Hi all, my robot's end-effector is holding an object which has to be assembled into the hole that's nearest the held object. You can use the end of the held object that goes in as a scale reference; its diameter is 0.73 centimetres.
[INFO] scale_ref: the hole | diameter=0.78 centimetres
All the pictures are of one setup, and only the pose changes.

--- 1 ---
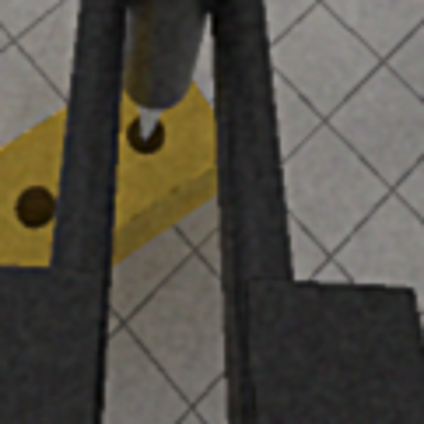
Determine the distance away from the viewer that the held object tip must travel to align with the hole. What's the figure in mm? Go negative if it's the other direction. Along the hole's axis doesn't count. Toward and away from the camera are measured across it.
0

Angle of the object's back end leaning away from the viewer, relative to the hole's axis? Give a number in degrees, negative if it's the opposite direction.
0

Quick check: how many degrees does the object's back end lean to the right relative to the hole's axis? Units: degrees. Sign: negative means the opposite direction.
0

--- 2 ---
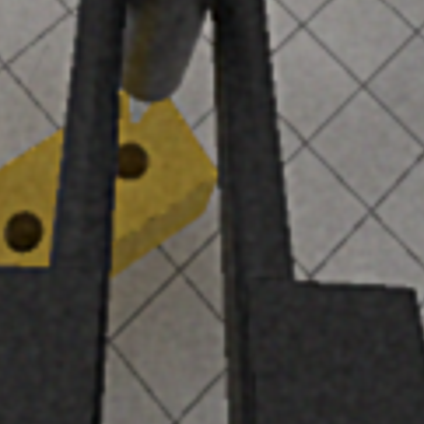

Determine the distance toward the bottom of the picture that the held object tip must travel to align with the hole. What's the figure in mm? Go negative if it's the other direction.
5

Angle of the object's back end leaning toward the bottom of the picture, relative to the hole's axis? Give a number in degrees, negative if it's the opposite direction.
2

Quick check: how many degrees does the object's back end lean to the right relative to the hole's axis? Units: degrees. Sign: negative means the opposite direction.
2

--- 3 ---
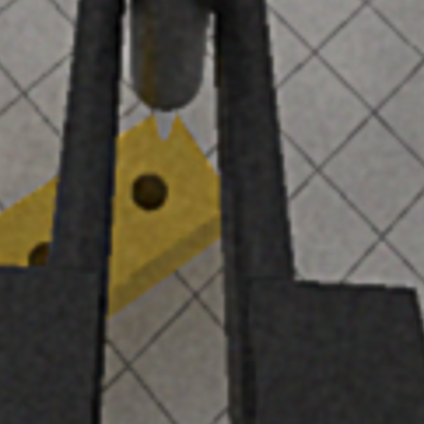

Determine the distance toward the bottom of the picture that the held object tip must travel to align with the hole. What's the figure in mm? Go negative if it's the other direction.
5

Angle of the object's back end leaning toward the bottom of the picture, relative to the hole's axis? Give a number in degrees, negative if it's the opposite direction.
0

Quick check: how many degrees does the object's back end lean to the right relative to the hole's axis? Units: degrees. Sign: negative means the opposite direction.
-3

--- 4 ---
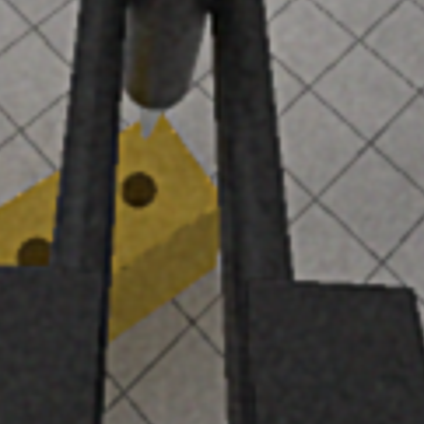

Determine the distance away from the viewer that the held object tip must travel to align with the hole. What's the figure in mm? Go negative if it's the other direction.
0

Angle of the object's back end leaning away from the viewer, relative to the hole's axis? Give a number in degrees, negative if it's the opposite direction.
-11

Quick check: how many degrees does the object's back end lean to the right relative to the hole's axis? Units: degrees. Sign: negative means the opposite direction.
2

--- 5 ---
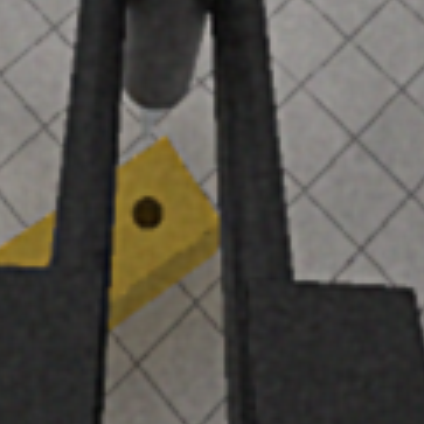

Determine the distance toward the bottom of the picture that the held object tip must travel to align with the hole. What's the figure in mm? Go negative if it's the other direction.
0

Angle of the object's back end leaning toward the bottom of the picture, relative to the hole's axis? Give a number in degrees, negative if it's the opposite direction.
1

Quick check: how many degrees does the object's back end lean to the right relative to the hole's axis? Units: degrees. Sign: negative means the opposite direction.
3

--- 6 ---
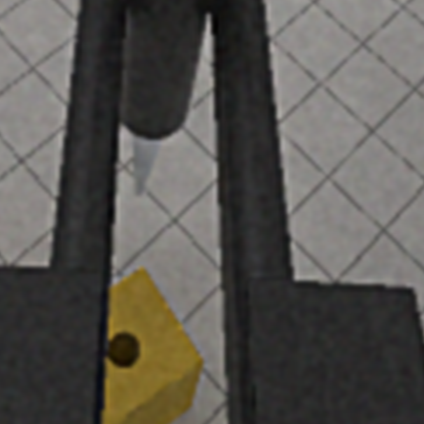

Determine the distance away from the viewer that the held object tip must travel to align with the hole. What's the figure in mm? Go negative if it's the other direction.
-7

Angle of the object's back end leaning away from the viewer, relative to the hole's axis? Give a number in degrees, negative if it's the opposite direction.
-1

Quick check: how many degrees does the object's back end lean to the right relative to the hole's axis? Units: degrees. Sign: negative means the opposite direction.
1

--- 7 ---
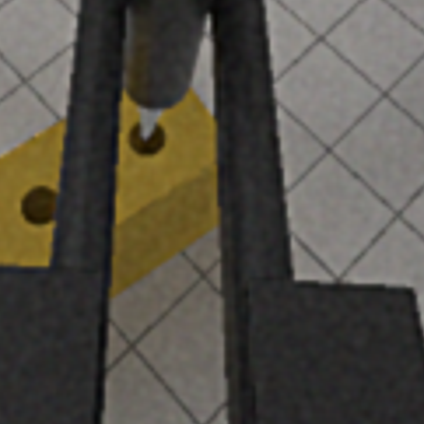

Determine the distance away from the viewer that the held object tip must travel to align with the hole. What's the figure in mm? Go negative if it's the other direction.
3

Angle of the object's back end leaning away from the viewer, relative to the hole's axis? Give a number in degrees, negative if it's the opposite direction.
-9

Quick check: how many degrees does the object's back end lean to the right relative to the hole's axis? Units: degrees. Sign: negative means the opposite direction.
3

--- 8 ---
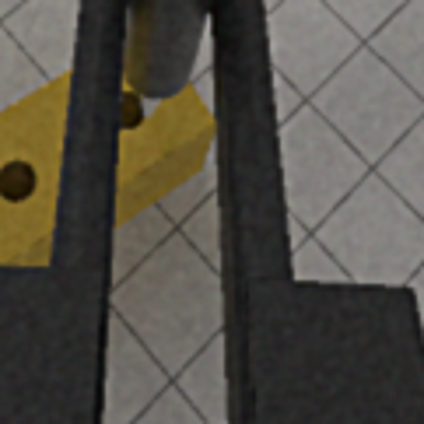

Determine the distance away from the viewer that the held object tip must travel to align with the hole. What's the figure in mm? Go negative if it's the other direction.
0

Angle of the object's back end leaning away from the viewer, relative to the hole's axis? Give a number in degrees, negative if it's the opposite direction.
-3
